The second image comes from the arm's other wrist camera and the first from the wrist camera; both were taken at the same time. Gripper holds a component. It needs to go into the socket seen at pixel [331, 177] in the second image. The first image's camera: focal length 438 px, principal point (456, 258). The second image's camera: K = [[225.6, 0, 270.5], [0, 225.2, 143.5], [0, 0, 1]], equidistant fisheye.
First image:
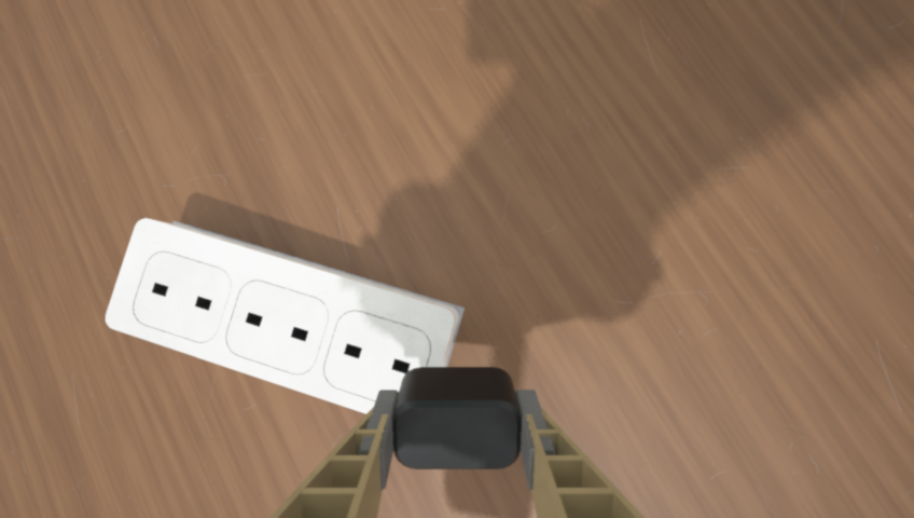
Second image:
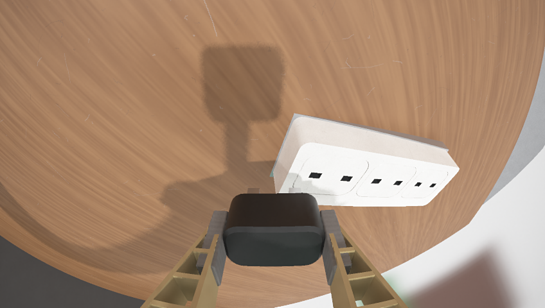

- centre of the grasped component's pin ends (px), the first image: (456, 371)
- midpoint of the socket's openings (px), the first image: (376, 358)
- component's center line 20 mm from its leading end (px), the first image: (456, 398)
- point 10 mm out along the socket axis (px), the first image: (370, 362)
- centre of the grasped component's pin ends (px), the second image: (274, 190)
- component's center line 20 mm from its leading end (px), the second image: (274, 214)
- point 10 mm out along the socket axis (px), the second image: (336, 190)
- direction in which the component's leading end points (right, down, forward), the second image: [0.01, -0.39, 0.92]
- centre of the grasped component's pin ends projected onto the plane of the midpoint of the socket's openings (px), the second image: (272, 178)
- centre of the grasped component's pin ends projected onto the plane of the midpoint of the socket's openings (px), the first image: (458, 367)
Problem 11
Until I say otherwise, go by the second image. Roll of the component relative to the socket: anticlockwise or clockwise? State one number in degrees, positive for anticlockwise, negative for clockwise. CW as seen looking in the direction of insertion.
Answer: 16
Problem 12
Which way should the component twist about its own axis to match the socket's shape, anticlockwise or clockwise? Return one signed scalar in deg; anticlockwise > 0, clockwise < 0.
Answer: -16
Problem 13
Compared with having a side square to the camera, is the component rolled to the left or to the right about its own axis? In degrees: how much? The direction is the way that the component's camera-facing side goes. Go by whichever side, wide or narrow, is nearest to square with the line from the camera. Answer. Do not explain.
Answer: left, 1 deg
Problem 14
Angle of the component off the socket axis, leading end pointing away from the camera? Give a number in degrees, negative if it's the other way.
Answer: 19
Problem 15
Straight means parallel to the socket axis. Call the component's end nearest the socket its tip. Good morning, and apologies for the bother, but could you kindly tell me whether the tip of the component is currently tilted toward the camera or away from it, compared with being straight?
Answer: Away
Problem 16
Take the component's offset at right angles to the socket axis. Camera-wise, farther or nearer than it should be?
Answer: Nearer
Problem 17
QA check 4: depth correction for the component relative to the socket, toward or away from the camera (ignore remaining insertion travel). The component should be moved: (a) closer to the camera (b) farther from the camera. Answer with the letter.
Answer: b
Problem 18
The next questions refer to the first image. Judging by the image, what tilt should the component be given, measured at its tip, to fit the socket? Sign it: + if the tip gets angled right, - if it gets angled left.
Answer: 5°
